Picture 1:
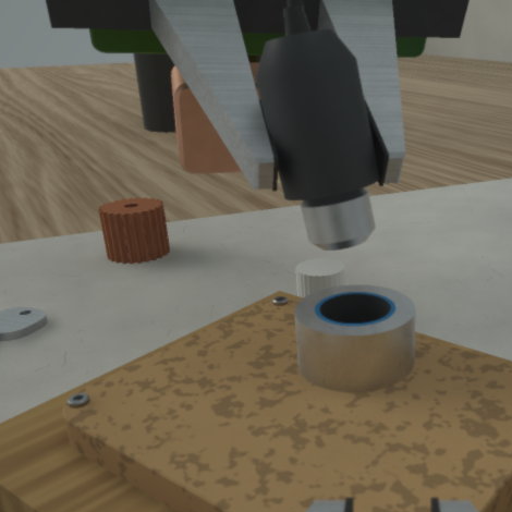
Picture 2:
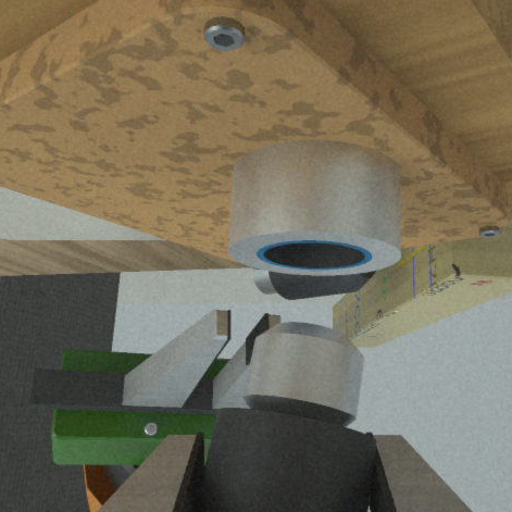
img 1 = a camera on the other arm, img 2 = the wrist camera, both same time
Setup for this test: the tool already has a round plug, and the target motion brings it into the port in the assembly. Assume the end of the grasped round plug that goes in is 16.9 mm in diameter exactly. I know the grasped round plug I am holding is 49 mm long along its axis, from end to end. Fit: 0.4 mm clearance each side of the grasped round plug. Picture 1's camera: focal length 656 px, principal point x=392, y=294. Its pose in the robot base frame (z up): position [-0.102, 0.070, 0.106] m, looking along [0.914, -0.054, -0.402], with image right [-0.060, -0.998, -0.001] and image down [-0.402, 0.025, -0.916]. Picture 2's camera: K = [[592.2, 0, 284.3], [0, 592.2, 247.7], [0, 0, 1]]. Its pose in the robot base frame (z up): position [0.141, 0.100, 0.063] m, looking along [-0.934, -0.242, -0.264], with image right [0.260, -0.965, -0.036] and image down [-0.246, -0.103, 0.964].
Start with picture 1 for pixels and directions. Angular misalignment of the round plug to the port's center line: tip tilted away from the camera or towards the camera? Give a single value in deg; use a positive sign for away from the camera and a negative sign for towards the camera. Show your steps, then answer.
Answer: If it were straight, the round plug would be seen about 71° from end-on
It's seen about 76° from end-on
Its back end leans 76 - 71 = 5° away from the camera, so its tip points towards the camera
=> -5
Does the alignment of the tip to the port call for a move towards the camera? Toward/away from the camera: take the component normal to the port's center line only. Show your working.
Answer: Picture 1: tip at x=344, y=243, port at x=355, y=308
Picture 2: tip at x=312, y=334, port at x=314, y=256
Let g be the gap along the axis, d the offset away from picture 1's camera, and s the offset to the right in picture 1
s ≈ -2.3 mm
In picture 1 it looks 16.2 mm out along the axis: 0.91 g + 0.42 d = 16.2
In picture 2 it looks 12.1 mm out along the axis: 0.97 g - 0.24 d + 0.07 s = 12.1
Solving: g = 14.4 mm, d = 7.3 mm
=> Yes
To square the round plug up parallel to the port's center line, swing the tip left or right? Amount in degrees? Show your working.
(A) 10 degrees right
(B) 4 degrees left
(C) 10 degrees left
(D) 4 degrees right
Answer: Tip at x=344, y=243
30 mm back along its center line: x=317, y=120
If it were straight, that would be at x=340, y=119
The difference has a component of 23.0 px left
At about 4.33 px/mm, that's 23.0 / 4.33 = 5.3 mm
Its back end leans asin(5.3 / 30) = 10° that way, so its tip points right
=> C
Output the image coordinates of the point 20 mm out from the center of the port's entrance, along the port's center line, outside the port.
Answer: x=353, y=231
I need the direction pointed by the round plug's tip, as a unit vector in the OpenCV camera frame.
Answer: [0.18, 0.93, 0.32]
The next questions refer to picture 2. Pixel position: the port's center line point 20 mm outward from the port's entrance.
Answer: x=311, y=373
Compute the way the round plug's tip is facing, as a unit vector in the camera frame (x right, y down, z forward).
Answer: [0.18, -0.90, 0.39]
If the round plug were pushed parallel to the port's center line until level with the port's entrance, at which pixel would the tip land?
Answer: x=314, y=244
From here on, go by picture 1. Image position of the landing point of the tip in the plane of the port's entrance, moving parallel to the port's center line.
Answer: x=346, y=296
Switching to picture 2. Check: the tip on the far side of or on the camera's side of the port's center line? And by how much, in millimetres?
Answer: Camera's side, 7.6 mm
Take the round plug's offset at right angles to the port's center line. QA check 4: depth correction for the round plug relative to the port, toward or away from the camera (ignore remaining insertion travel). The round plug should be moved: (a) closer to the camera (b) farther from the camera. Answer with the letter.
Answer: b
